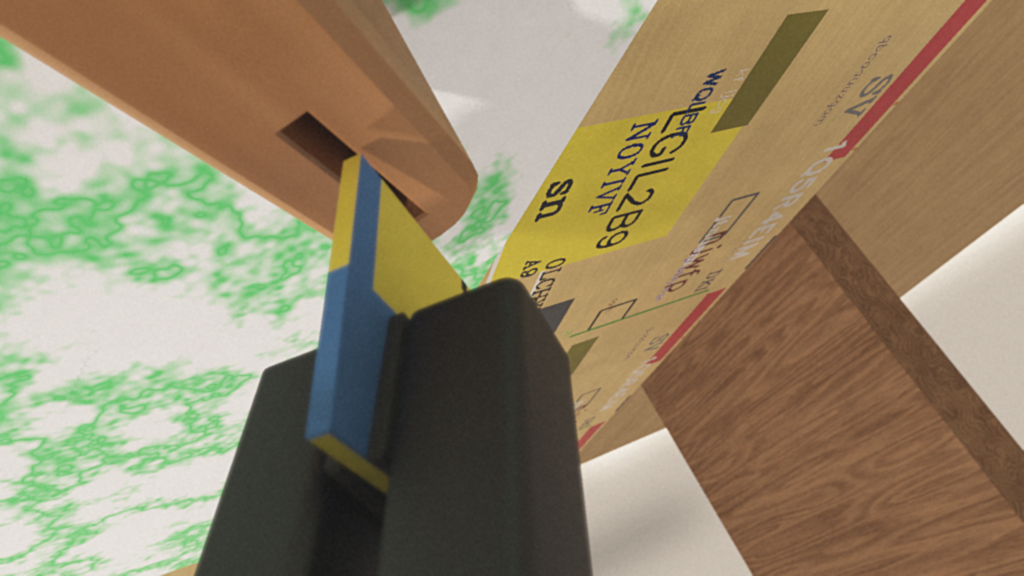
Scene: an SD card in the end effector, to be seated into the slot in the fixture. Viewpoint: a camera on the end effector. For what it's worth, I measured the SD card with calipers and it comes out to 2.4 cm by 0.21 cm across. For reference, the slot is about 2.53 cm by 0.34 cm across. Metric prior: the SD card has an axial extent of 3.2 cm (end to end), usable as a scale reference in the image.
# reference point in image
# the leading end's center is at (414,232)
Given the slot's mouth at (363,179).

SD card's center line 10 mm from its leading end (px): (412,298)
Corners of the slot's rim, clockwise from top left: (280,133), (308,113), (425,214), (403,228)
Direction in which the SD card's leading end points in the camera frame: [-0.07, -0.74, 0.67]
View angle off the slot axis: 53 degrees
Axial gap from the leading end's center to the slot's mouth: 6.7 mm
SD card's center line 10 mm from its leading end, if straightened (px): (449,304)
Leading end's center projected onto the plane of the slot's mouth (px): (393,187)

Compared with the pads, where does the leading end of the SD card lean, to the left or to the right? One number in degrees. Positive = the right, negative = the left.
0

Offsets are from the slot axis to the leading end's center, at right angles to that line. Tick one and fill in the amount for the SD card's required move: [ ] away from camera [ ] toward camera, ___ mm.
Toward camera, 3.6 mm

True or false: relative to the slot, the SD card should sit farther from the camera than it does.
False

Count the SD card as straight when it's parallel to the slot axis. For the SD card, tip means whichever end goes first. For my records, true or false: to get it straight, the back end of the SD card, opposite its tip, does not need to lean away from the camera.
False

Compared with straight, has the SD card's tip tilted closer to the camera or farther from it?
Farther from the camera.

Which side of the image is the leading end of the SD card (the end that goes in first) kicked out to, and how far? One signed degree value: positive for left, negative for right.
-19°

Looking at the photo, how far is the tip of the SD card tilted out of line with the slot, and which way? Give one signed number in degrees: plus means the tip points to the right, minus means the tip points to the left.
19°
